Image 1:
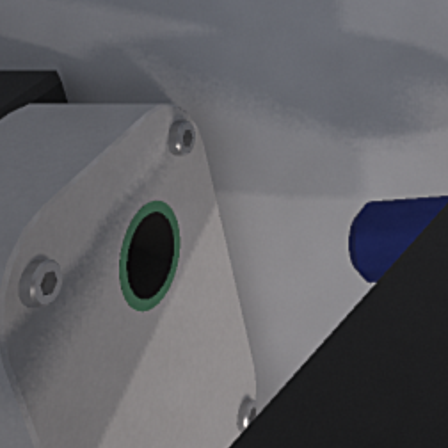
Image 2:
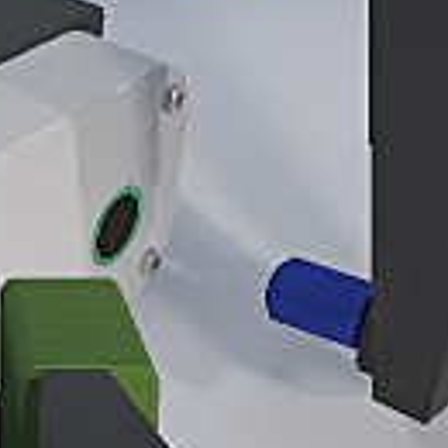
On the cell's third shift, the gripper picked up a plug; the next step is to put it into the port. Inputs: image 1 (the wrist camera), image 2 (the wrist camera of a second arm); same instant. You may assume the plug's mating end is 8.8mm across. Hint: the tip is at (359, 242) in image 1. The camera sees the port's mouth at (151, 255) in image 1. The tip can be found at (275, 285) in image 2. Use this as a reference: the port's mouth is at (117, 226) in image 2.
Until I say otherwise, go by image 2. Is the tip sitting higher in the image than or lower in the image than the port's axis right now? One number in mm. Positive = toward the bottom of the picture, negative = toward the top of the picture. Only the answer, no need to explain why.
-1.3

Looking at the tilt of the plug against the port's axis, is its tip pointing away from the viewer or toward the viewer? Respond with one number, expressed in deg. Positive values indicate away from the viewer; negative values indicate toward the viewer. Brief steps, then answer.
Tip at (275, 285)
10 mm back along its center line: (348, 310)
If it were straight, that would be at (344, 315)
The difference has a component of 1.9 px away from the viewer
At about 2.63 px/mm, that's 1.9 / 2.63 = 0.7 mm
Its rear end leans asin(0.7 / 10) = 4° that way, so its tip points toward the viewer
Answer: -4

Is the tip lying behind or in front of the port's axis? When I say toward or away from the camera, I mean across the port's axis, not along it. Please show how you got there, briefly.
Image 2: tip at (275, 285), port at (117, 226)
Image 1: tip at (359, 242), port at (151, 255)
Let g be the gap along the axis, d the offset away from image 2's camera, and s the offset downward in image 2
s ≈ -1.3 mm
In image 2 it looks 21.6 mm out along the axis: 0.89 g + 0.46 d = 21.6
In image 1 it looks -1.3 mm across the axis (down is positive): -1.0 d - 0.05 s = -1.3
Solving: g = 23.6 mm, d = 1.4 mm
Answer: Behind
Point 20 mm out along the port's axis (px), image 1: (330, 255)
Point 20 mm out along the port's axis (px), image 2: (243, 282)
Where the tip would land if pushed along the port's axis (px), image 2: (125, 219)
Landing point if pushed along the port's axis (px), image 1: (146, 242)
